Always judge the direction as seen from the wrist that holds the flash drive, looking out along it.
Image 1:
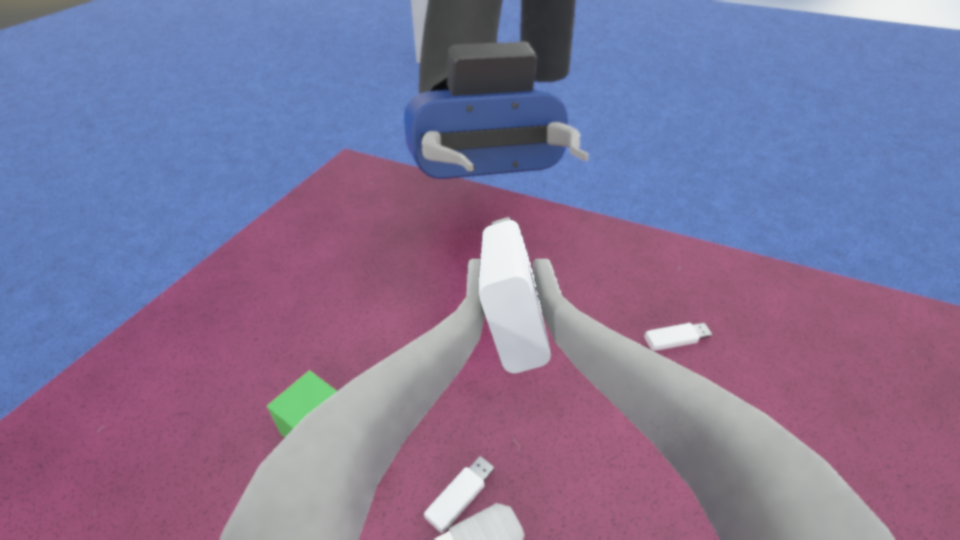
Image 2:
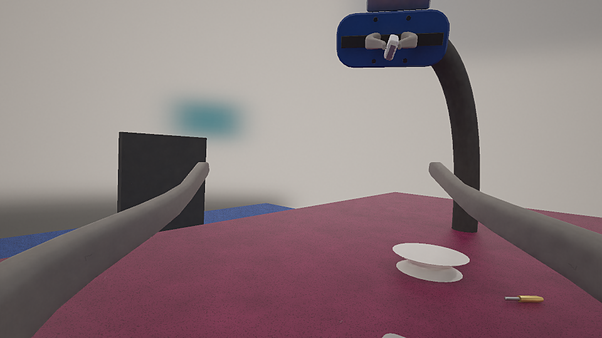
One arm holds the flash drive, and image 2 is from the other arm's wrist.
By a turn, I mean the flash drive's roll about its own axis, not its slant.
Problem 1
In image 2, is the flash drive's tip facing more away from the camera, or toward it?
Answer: toward

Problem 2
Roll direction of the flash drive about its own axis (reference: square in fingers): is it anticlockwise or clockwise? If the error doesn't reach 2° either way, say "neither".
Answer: anticlockwise

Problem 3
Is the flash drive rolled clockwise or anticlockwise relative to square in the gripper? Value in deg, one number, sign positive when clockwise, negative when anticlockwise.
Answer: -18
